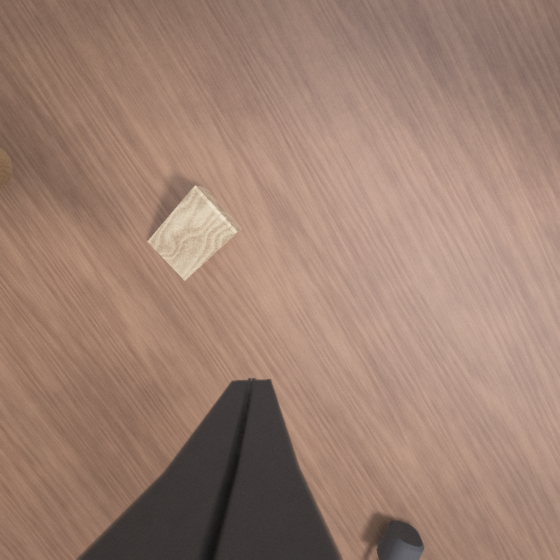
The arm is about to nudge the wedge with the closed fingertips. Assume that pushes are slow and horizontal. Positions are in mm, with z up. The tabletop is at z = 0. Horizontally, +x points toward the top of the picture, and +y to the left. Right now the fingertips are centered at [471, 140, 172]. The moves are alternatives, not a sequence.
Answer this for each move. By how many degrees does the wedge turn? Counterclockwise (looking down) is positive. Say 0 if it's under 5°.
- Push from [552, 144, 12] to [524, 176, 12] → 0
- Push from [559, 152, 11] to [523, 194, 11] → 42
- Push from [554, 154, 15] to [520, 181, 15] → 0
